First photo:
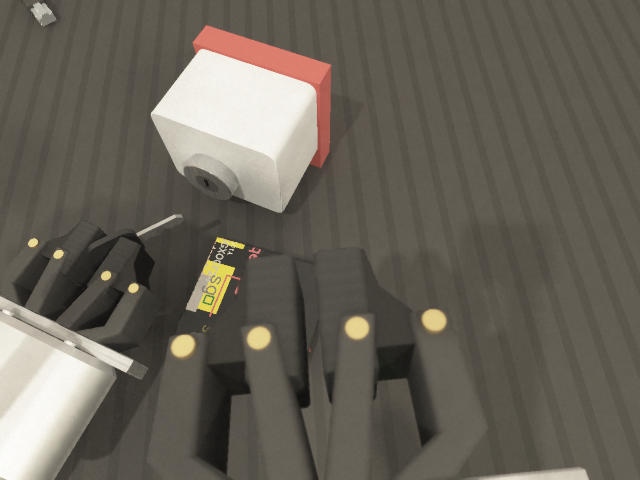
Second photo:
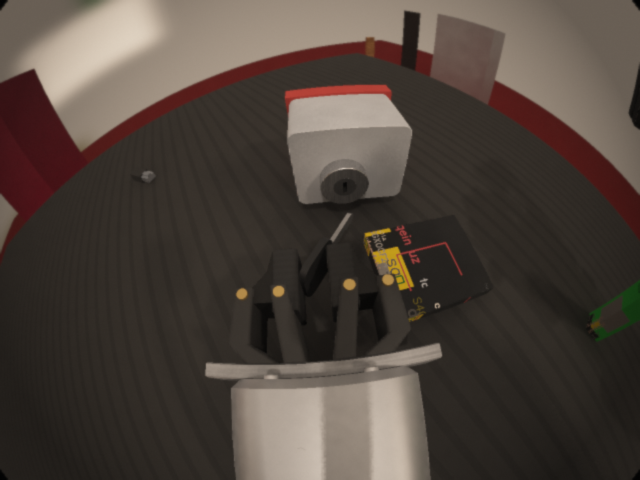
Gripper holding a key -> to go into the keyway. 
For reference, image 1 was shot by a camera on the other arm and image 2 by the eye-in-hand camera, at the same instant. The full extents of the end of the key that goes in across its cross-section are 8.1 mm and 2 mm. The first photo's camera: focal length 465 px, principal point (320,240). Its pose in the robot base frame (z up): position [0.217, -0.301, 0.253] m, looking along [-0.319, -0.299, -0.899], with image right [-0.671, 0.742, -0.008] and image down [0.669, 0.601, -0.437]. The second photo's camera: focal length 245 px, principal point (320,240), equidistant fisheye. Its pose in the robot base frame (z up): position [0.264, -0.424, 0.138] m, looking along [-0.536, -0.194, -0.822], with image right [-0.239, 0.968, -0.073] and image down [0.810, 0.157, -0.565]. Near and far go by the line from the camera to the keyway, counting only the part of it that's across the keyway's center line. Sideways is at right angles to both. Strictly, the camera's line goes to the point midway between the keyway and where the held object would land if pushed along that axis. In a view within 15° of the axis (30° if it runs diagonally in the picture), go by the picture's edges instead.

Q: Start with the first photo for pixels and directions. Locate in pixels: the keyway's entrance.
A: (207,183)

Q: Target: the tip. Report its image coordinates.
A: (182,217)

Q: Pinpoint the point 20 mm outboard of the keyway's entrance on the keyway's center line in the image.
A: (188,212)

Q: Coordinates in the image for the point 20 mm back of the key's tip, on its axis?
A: (146,234)

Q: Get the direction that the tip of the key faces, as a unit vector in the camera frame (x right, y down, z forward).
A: [0.85, -0.47, 0.25]

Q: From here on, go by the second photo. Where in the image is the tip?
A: (351,215)

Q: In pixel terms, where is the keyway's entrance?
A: (345,187)

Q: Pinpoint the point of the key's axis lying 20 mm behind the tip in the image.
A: (334,242)

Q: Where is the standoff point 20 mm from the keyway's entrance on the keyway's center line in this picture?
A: (350,211)

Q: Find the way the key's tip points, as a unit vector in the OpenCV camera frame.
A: [0.50, -0.72, 0.48]

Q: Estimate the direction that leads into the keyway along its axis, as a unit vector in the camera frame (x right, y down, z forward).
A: [-0.08, -0.82, 0.57]

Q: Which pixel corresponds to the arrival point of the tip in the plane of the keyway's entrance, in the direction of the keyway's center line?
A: (344,184)

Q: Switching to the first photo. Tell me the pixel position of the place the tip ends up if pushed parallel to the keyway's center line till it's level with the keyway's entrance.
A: (206,181)

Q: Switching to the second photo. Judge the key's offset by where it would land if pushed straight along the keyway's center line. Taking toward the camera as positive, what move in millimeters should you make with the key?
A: -2.5 mm

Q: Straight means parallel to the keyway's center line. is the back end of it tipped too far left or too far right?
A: left

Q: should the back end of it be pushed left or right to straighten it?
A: right

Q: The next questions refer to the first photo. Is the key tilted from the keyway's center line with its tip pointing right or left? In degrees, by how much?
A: 30° right

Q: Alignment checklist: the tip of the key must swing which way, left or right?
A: left
